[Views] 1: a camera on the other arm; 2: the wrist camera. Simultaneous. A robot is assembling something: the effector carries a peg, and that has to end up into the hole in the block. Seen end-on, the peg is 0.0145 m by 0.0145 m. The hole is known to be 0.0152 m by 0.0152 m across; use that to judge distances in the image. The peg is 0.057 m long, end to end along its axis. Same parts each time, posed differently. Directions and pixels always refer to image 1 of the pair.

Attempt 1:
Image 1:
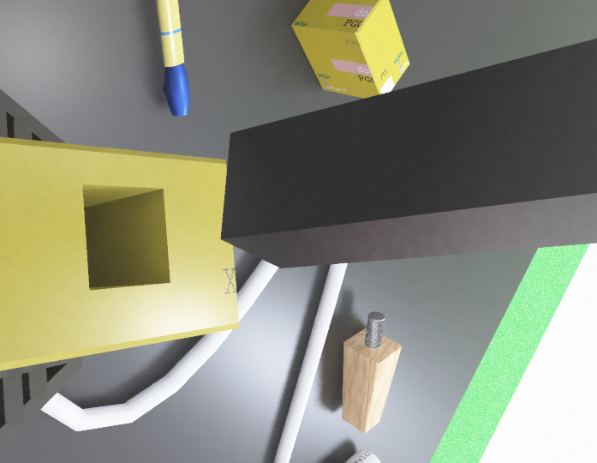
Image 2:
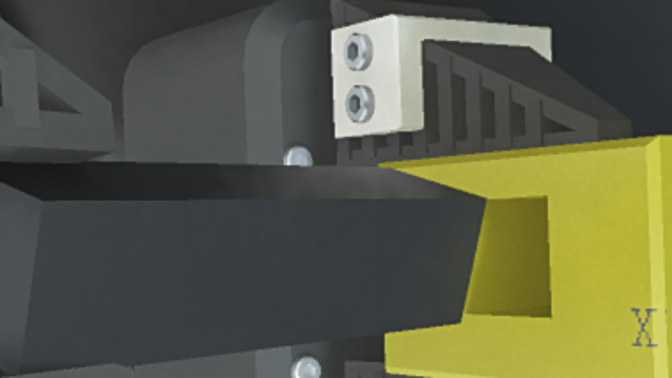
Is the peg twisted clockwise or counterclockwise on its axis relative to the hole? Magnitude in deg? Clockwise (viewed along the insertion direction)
16.8° clockwise
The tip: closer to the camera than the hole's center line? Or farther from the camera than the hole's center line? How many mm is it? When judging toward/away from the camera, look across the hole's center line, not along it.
7.0 mm farther
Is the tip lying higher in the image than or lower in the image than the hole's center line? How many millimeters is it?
1.5 mm higher
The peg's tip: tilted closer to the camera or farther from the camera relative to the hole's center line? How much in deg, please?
8.7° closer
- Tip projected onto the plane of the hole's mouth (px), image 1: (161, 220)
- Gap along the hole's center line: 20.1 mm

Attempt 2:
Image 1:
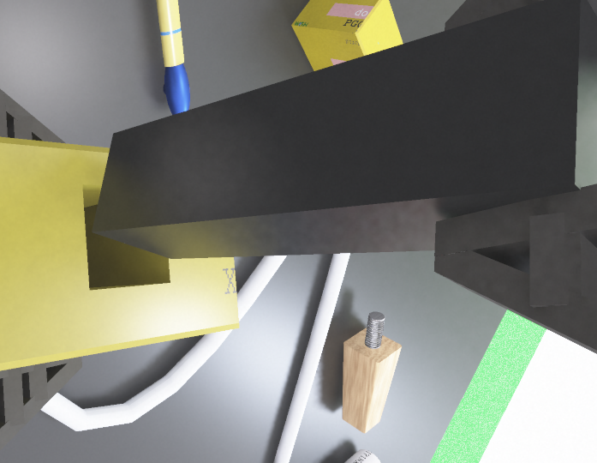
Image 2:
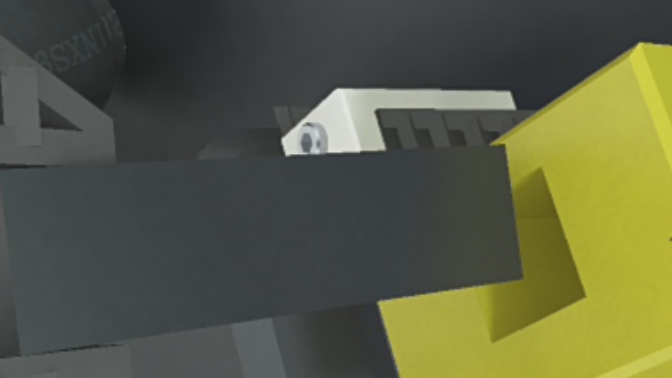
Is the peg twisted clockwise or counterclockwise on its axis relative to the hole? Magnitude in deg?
16.9° clockwise
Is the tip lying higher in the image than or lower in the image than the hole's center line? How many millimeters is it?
5.1 mm higher
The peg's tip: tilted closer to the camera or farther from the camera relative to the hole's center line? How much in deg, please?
0.9° farther
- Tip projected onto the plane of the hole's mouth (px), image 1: (122, 203)
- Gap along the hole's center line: 5.0 mm
